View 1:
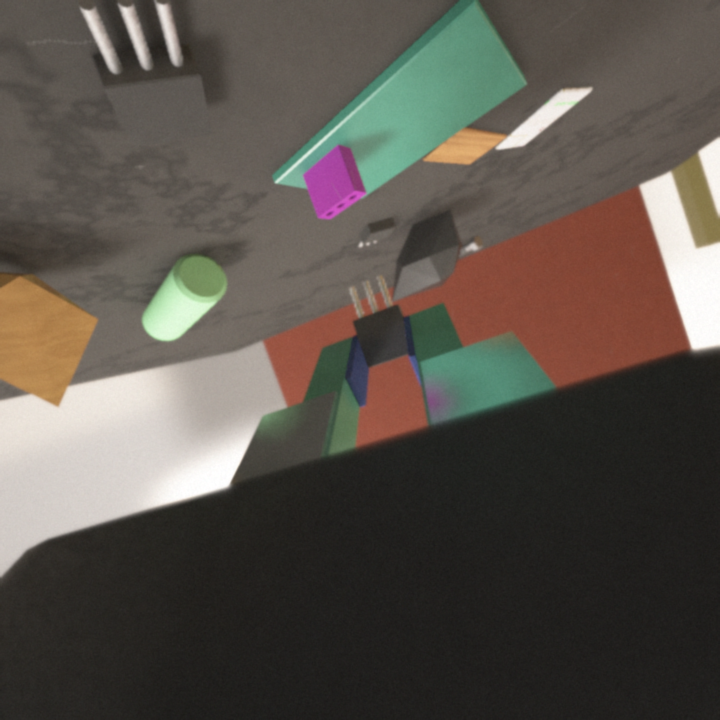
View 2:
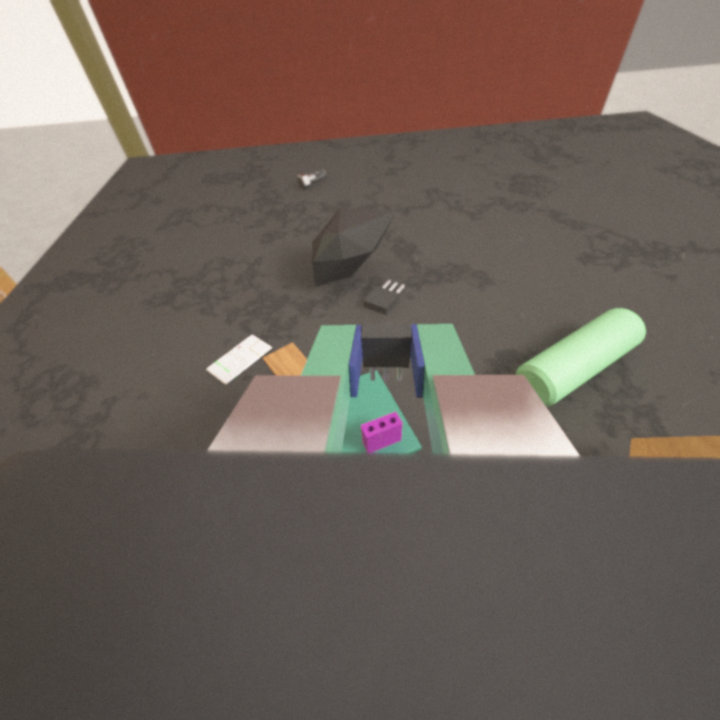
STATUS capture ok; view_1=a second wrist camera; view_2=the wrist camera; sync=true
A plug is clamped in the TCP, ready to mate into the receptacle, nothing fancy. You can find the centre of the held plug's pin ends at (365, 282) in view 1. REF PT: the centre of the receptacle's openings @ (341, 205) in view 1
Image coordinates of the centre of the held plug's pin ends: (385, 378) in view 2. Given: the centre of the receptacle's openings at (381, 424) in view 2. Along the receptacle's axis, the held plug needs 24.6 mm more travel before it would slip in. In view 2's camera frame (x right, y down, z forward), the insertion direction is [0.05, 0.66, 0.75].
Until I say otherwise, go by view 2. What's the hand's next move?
Swing the plug's rear end 4.0 degrees away from the camera, pivoting on its tip. Turn it 25.0 degrees counterclockwise, as seen from its rear end. Move the plug 2 mm left and 5 mm toward the camera. Then guide it straight in.
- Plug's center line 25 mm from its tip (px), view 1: (389, 352)
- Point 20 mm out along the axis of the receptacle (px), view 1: (363, 265)
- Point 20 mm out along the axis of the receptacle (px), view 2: (381, 396)
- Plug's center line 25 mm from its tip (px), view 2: (386, 335)
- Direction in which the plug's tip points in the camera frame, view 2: [0.05, 0.61, 0.79]
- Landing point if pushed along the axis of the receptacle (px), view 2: (386, 414)
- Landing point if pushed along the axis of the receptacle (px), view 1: (340, 212)
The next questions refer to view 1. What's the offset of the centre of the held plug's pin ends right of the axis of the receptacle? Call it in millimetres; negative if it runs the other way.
-1
